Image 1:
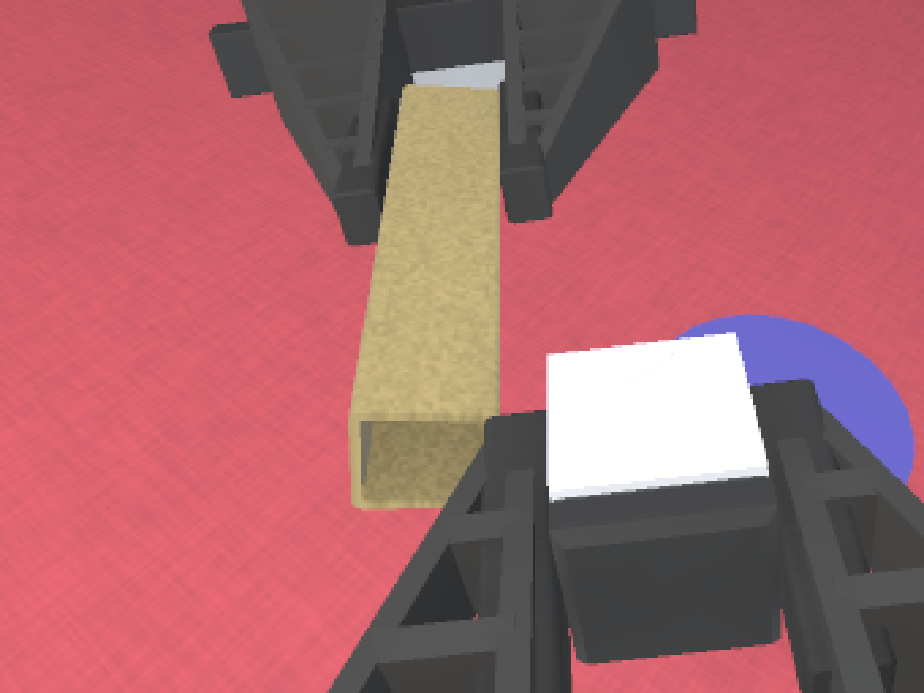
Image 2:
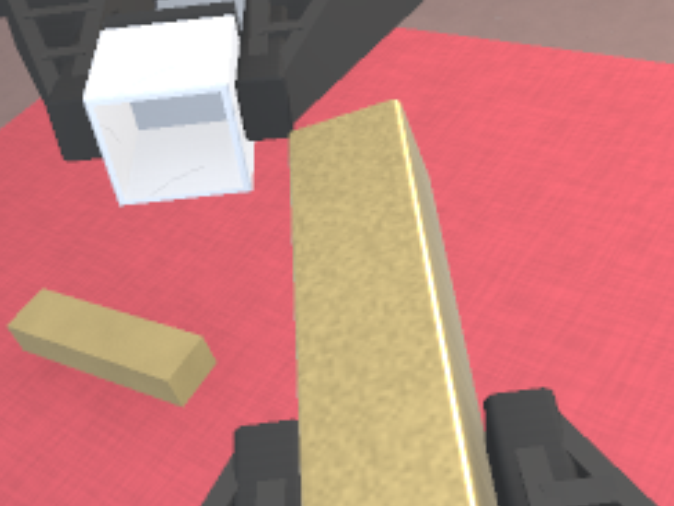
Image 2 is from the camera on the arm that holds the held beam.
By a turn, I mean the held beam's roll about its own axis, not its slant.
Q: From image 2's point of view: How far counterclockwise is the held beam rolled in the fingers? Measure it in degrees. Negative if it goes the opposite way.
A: 13
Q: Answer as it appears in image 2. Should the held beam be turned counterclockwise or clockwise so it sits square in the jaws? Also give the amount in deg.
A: clockwise, 13°
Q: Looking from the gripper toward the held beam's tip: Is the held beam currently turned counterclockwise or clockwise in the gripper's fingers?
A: counterclockwise
